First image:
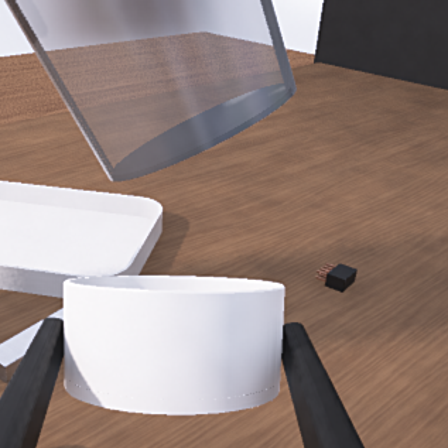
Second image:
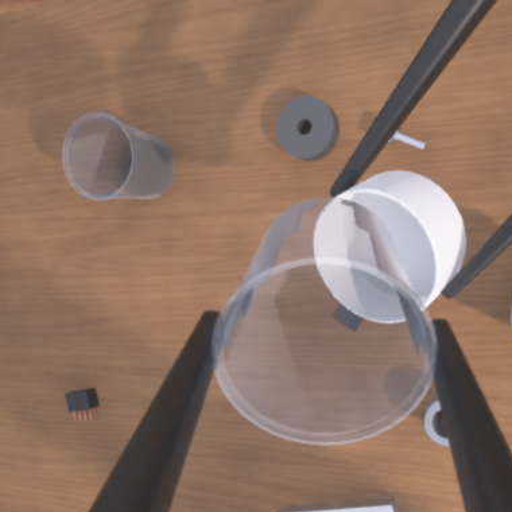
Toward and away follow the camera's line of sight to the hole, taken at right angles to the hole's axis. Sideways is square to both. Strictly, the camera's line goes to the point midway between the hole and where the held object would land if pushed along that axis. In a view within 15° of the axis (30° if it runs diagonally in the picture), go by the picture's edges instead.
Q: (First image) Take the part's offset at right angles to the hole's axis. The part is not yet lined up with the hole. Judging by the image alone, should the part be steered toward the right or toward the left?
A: Toward the left

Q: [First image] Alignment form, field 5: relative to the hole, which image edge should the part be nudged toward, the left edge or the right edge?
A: Left edge

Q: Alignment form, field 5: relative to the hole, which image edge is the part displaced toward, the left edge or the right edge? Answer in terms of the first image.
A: Right edge

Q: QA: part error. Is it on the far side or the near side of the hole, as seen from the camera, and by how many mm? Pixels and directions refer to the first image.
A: Near side, 11.8 mm

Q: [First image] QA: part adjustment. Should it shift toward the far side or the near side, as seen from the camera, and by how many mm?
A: Far side, 11.8 mm

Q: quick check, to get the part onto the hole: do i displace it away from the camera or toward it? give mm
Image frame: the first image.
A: away from the camera, 11.8 mm

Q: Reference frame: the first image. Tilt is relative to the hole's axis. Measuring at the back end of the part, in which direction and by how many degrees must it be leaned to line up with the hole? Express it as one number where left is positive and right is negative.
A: -26°

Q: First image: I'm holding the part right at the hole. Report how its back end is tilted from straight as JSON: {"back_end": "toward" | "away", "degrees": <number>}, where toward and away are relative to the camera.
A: {"back_end": "toward", "degrees": 19}
